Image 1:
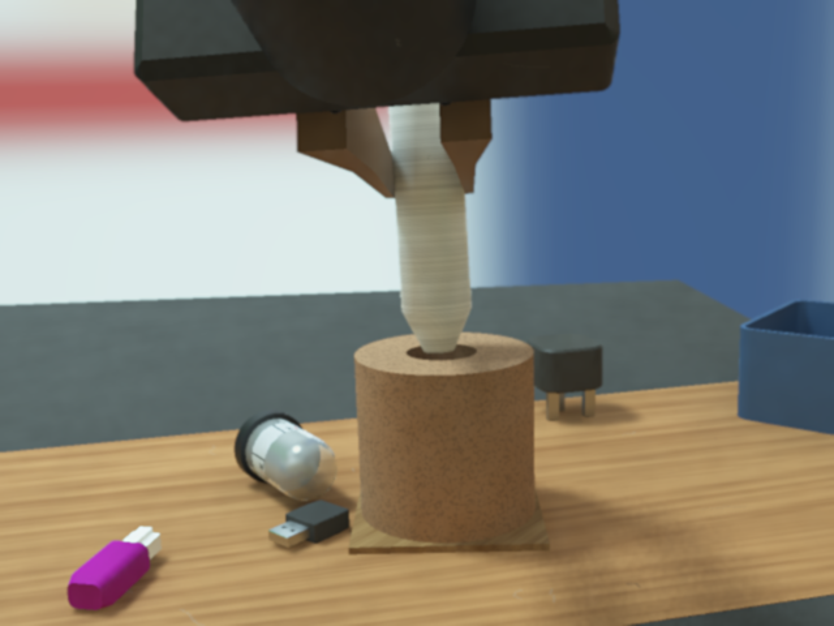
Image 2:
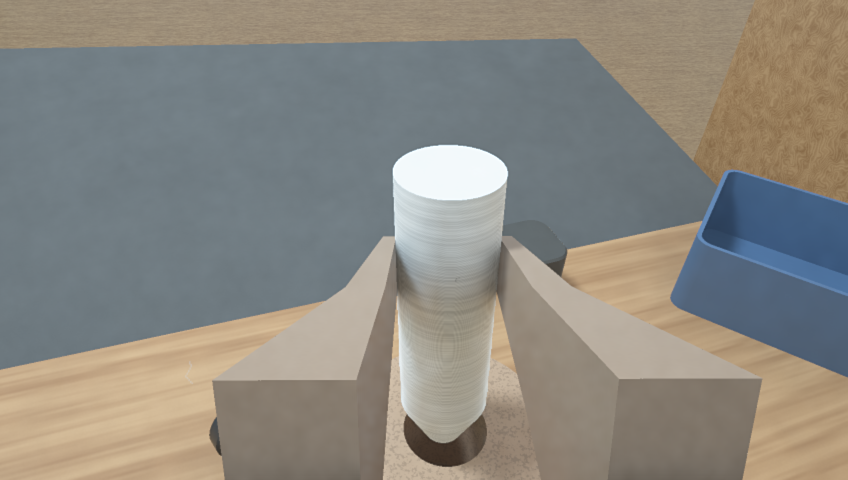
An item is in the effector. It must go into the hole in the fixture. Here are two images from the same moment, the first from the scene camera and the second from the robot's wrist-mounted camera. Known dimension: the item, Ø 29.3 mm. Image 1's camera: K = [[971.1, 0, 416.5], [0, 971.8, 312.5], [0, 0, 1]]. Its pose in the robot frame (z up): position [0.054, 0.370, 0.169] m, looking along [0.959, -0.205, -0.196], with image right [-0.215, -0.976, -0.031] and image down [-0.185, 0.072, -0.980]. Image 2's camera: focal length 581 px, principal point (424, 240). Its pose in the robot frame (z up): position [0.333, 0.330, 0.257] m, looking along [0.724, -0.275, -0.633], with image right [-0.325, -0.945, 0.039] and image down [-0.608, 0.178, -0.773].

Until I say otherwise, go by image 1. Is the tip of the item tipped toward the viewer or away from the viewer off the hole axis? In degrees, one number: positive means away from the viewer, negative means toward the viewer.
-4
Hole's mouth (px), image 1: (441, 351)
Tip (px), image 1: (439, 350)
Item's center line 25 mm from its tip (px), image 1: (435, 291)
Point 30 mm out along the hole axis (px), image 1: (439, 281)
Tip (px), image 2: (442, 427)
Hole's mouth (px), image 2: (445, 427)
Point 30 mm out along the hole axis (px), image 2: (450, 375)
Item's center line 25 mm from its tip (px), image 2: (444, 380)
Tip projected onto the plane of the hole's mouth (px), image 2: (442, 428)
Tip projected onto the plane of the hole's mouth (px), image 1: (439, 351)
